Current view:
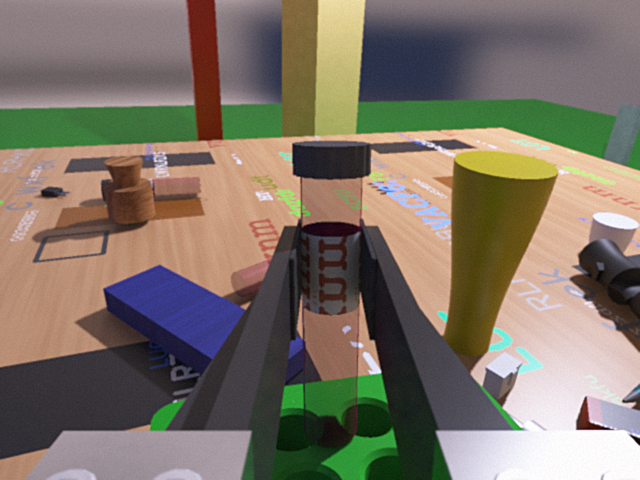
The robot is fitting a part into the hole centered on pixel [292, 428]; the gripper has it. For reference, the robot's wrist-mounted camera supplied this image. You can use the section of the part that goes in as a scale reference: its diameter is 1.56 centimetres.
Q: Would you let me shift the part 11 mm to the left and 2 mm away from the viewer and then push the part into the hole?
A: Yes. It's already straight, so go ahead.
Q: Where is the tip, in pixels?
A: (330, 430)
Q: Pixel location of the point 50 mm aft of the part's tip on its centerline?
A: (330, 272)
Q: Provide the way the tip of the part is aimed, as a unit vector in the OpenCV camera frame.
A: [0.00, 0.96, 0.28]
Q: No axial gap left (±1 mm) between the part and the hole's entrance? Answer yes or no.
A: yes
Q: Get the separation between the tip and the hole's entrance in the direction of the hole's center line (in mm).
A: 0 mm
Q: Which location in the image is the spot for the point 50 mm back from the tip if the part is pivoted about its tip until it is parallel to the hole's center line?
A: (330, 272)
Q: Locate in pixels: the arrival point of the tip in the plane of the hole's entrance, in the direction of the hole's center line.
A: (330, 430)
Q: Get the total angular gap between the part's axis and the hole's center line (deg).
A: 0 degrees
